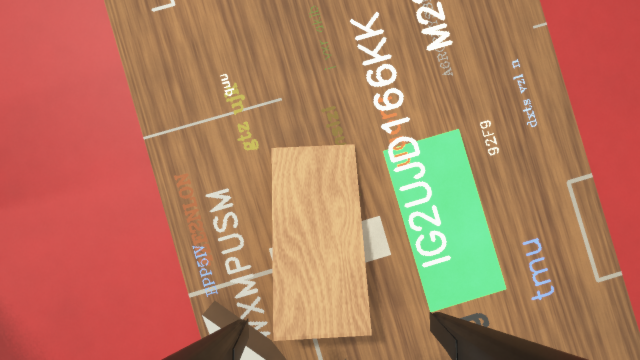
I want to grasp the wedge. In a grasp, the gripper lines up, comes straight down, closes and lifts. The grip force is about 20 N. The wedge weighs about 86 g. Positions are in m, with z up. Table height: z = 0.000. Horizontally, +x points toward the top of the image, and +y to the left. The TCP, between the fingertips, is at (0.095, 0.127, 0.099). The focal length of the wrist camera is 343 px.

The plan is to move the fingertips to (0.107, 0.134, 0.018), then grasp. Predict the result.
It's held firmly, and lifts cleanly.

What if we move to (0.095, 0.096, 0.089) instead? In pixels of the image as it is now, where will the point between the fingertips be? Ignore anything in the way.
(407, 314)

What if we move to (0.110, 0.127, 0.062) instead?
(334, 267)

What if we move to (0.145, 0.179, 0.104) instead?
(208, 206)

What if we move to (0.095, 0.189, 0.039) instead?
(225, 284)

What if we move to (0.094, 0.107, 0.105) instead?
(391, 334)

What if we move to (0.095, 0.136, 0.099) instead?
(318, 325)

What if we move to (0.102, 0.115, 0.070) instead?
(358, 288)
